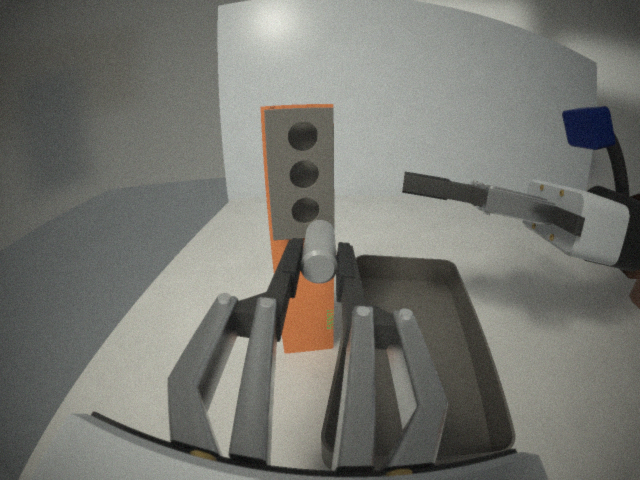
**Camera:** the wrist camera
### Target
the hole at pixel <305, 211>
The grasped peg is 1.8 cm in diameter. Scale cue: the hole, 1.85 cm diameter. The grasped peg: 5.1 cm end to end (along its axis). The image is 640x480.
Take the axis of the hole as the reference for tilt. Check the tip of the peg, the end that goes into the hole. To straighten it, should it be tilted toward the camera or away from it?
Toward the camera
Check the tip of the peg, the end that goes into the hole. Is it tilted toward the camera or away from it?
Away from it
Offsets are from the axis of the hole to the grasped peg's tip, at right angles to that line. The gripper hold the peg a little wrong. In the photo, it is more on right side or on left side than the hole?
Right side
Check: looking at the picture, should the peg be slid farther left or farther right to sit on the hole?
Farther left
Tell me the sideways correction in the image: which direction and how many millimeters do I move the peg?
Left, 4.4 mm
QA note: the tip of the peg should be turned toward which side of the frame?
Left
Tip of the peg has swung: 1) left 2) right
2
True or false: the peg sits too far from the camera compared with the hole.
True
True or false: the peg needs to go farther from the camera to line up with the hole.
False
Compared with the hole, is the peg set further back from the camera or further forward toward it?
Further back
